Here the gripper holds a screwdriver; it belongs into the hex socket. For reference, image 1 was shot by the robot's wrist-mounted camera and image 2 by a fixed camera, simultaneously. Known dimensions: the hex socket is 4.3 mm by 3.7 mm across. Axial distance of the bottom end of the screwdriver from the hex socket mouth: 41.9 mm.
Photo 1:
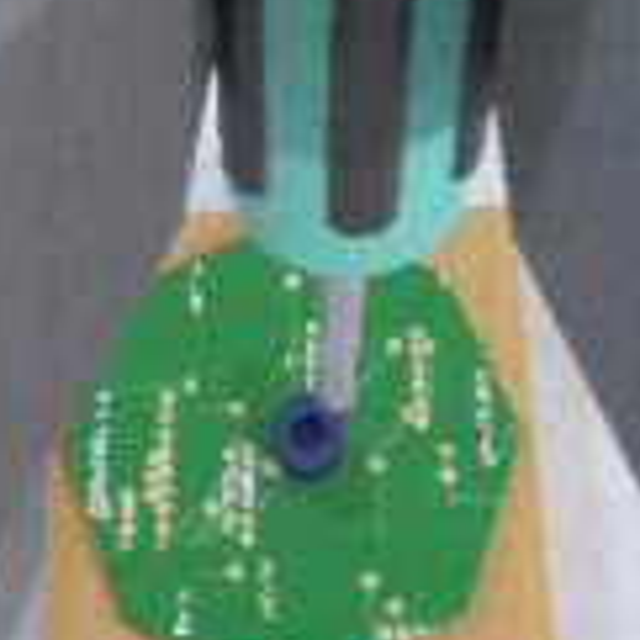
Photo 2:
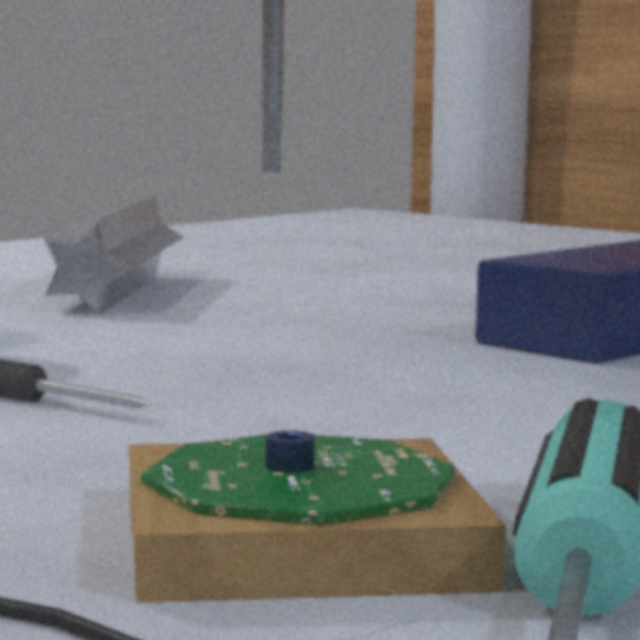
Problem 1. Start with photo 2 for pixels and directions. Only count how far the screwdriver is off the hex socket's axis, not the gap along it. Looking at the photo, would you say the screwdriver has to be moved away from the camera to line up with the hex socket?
No

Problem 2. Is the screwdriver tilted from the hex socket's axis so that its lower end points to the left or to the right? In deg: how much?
0°

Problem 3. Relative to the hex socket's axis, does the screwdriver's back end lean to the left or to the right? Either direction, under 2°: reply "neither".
neither

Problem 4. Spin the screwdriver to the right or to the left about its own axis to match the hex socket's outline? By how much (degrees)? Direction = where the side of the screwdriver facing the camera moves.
Unclear from this view: probably between 2° left and 36° right. I'd look again from closer, or from another side.

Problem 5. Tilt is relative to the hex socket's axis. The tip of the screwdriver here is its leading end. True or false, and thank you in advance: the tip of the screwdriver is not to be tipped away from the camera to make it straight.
True

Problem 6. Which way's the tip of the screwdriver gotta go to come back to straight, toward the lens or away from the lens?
Toward

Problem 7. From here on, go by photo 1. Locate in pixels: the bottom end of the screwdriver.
(336,394)

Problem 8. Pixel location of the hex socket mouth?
(307,430)

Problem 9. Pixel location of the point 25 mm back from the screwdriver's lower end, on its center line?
(342,246)

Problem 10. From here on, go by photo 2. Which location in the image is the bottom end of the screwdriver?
(271,171)

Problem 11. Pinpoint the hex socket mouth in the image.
(290,436)

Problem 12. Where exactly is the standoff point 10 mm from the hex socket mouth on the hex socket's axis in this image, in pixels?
(290,375)

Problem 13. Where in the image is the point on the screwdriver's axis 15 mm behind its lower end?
(272,77)

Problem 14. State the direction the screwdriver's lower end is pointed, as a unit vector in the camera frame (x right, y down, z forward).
[0.00, 0.93, 0.38]

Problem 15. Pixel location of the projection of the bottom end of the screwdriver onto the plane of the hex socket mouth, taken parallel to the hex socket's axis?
(270,422)

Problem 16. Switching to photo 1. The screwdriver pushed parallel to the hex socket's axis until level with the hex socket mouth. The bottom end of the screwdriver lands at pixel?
(330,525)

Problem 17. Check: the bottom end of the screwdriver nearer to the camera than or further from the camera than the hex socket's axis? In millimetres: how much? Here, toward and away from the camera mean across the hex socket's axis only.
Nearer, 10 mm

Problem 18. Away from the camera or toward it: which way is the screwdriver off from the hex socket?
toward
